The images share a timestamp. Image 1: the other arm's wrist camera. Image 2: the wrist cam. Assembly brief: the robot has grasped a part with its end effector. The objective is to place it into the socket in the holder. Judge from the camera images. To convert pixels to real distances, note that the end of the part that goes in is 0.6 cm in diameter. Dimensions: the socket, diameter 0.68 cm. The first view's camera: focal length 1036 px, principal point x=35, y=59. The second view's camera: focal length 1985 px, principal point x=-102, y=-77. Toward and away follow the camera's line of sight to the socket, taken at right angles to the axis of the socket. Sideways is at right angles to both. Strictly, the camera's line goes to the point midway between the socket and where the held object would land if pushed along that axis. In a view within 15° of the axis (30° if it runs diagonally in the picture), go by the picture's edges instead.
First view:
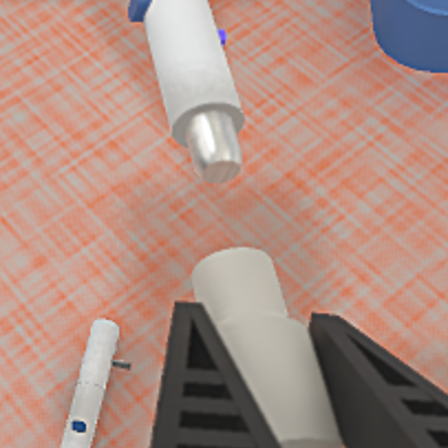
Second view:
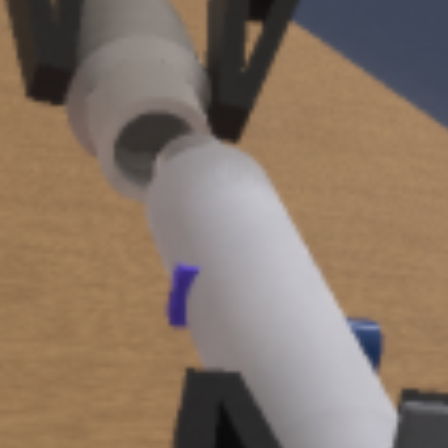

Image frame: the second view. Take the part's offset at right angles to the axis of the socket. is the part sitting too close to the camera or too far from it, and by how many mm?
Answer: too close to the camera, 4 mm
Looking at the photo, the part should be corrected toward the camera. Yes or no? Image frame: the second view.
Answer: No
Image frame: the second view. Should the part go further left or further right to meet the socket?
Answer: left
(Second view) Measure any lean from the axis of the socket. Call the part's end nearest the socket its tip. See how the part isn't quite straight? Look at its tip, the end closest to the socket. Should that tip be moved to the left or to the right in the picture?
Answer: Right
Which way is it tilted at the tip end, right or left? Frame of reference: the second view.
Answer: left
